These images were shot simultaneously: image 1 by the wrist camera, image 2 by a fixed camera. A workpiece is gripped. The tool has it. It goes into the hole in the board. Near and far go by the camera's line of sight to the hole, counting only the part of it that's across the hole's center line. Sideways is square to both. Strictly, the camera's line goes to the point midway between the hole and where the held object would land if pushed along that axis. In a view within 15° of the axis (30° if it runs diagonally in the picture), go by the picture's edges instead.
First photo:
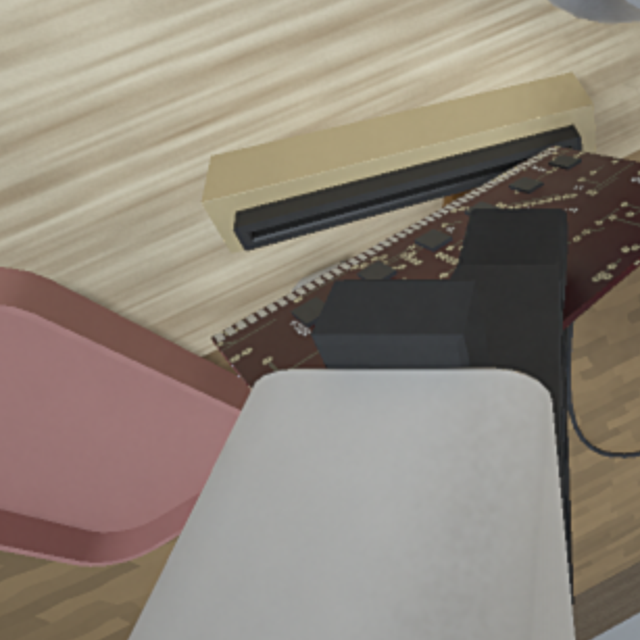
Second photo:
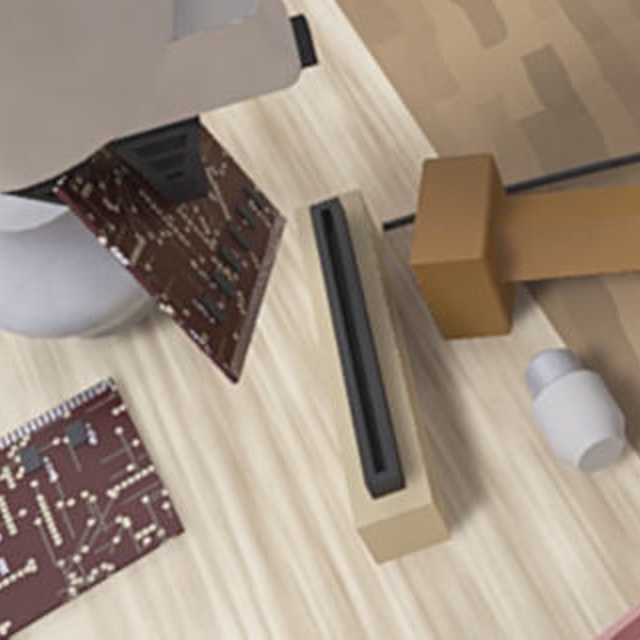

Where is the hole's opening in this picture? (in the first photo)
(424, 190)
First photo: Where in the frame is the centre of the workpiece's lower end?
(417, 224)
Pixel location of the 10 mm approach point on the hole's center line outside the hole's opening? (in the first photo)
(428, 212)
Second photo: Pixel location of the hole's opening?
(350, 330)
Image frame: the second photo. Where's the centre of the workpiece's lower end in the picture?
(263, 294)
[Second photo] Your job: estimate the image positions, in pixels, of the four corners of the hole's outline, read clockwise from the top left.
(321, 214), (330, 211), (384, 464), (374, 467)
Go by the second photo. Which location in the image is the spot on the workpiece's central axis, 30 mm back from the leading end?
(188, 211)
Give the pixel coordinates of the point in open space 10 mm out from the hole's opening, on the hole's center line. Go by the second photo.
(340, 310)
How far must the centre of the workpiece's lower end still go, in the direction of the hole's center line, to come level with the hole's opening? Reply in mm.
29.8 mm
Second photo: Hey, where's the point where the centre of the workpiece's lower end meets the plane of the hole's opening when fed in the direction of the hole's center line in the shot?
(297, 356)
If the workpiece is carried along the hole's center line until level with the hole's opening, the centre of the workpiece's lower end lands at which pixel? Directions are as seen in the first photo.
(403, 152)
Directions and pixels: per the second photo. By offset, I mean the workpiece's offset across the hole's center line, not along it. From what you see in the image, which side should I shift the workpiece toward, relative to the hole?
The right
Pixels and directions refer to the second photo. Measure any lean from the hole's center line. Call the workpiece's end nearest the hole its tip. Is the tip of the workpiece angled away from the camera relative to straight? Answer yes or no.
no
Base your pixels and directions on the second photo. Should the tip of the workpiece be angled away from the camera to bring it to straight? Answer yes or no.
yes
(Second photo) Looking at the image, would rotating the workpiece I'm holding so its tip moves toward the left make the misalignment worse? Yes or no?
No
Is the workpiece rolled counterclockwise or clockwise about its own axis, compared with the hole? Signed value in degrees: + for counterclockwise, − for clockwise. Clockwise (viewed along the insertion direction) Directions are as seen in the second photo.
-2
